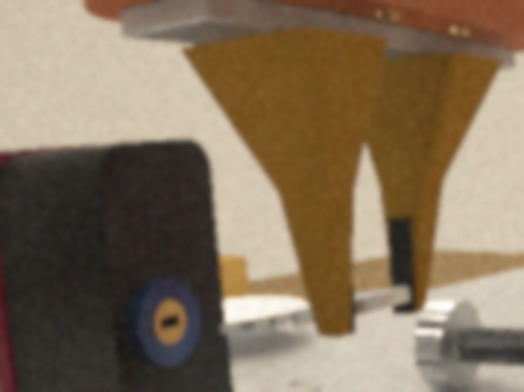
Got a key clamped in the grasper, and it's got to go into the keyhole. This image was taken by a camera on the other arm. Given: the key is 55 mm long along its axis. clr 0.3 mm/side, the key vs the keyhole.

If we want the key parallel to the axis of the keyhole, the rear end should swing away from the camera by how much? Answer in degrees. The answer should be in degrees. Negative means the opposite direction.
-1
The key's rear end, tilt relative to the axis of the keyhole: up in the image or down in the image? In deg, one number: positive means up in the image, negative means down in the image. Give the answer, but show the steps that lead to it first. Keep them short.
Tip at (222, 328)
50 mm back along its center line: (377, 300)
If it were straight, that would be at (375, 338)
The difference has a component of 37.5 px up in the image
At about 4.08 px/mm, that's 37.5 / 4.08 = 9.2 mm
Its rear end leans asin(9.2 / 50) = 11° that way, so its tip points down in the image
So: 11
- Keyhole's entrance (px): (170, 322)
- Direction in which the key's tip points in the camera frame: [-0.87, 0.20, 0.44]
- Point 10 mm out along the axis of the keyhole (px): (194, 323)
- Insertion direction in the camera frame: [-0.87, 0.02, 0.49]
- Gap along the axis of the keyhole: 21.3 mm
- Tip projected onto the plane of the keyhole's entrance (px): (169, 325)
